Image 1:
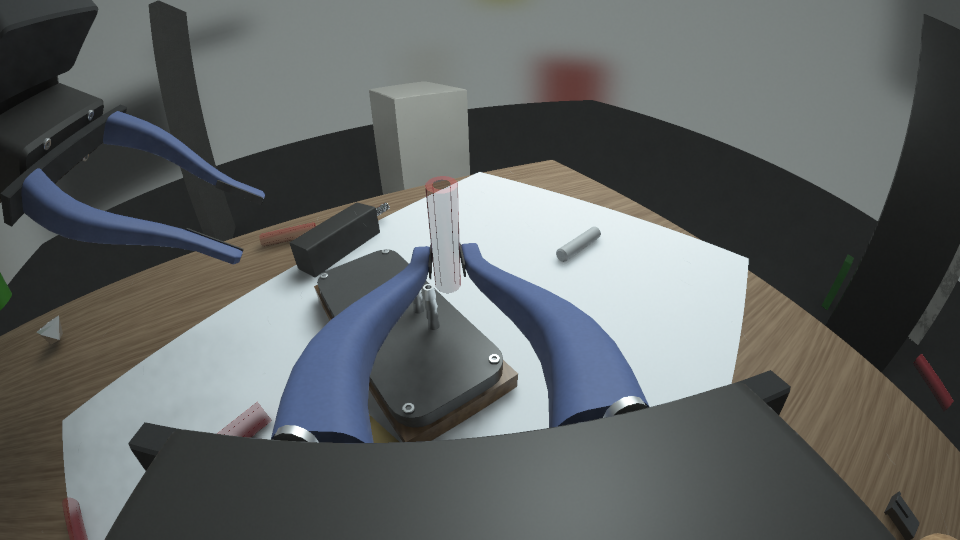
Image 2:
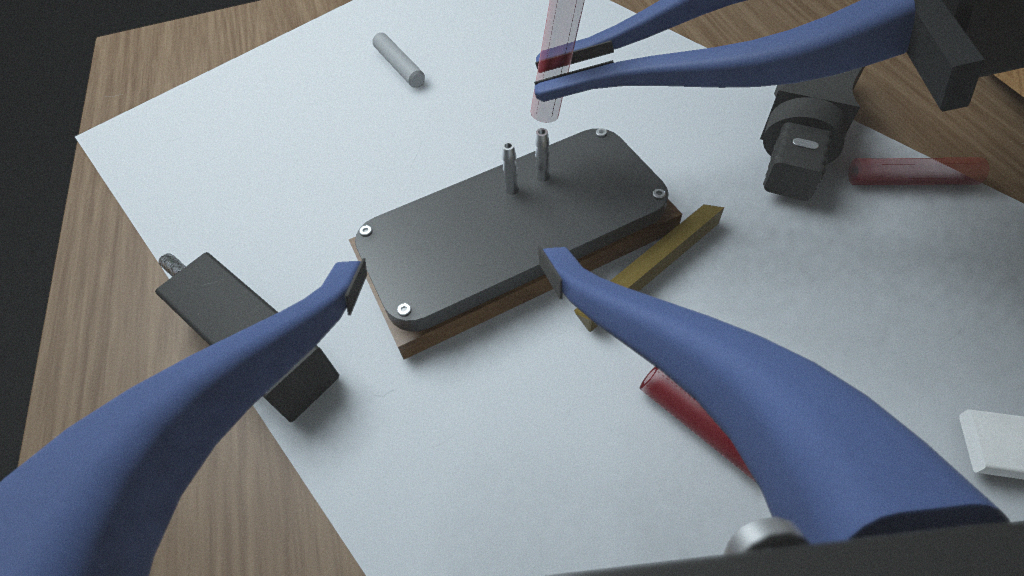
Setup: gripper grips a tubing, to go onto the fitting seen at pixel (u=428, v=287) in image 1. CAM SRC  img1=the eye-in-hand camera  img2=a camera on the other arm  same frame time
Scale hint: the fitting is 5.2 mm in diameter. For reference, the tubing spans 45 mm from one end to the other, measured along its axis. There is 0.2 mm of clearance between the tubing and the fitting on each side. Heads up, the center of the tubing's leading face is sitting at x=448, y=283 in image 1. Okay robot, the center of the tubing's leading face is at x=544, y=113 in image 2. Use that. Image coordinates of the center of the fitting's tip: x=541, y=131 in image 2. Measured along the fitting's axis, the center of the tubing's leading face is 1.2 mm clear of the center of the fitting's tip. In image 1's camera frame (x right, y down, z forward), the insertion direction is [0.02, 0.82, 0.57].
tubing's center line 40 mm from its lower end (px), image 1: x=442, y=198
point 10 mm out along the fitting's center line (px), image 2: x=541, y=108
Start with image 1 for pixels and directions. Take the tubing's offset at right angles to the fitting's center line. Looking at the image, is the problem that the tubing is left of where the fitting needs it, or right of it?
It's right of it.
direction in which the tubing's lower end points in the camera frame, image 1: [-0.01, 0.71, 0.71]
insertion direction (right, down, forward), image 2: [0.07, 0.56, 0.82]
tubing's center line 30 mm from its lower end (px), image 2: x=560, y=34
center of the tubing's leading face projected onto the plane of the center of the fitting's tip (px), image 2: x=544, y=116
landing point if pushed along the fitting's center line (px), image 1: x=448, y=286
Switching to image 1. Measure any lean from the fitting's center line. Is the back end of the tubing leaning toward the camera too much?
Yes
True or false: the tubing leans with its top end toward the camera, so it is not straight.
True
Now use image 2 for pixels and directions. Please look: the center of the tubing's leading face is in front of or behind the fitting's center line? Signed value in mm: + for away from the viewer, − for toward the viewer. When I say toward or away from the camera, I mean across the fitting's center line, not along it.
8
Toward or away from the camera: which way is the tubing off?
Away from the camera
